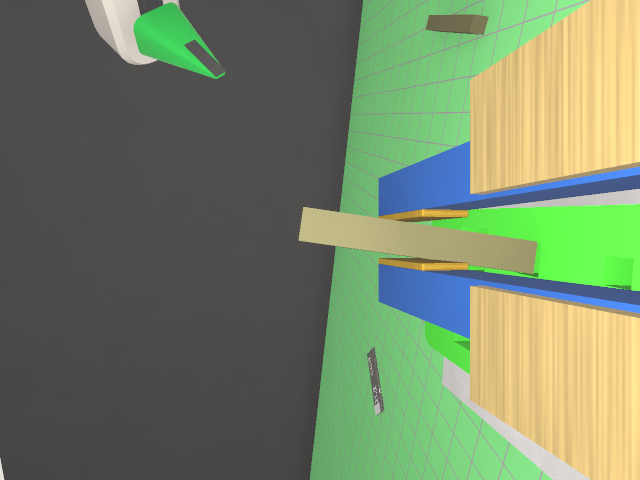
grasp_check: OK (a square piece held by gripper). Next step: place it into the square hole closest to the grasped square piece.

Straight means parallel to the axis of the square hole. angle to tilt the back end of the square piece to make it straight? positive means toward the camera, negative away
+6.6°
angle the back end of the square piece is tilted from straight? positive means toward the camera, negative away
-6.6°
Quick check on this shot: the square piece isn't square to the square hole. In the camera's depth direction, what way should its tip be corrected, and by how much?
Away from the camera, 6.6°
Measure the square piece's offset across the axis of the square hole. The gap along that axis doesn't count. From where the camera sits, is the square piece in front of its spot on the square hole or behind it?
in front
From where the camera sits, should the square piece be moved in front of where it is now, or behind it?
behind
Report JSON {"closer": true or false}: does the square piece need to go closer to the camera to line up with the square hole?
{"closer": false}
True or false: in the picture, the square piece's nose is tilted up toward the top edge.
False
